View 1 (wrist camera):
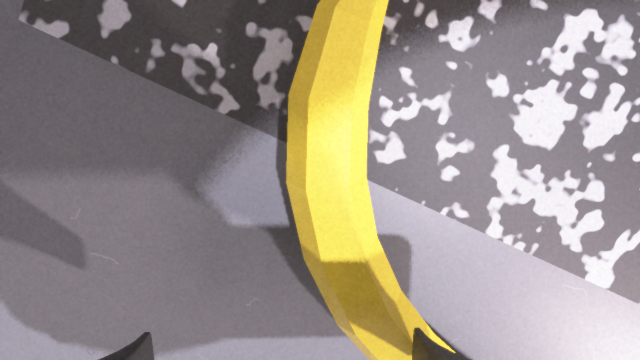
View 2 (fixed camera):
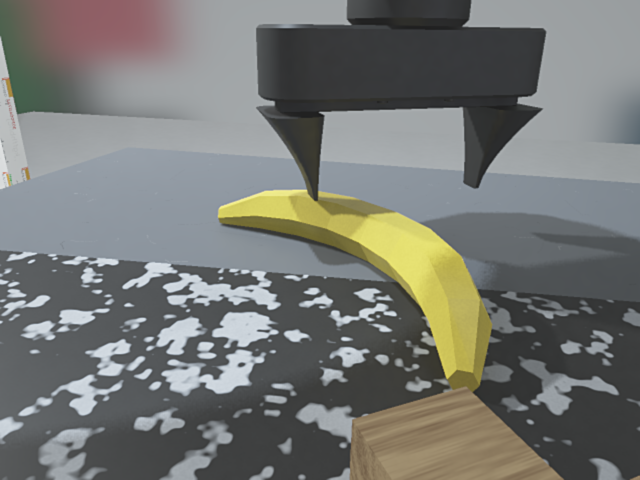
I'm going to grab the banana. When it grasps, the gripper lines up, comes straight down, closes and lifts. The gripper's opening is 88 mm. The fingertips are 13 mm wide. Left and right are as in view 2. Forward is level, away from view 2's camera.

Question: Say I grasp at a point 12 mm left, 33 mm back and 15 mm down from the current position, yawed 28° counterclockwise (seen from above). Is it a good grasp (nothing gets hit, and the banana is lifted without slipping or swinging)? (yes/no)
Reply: yes

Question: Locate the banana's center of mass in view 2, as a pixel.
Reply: (363, 242)
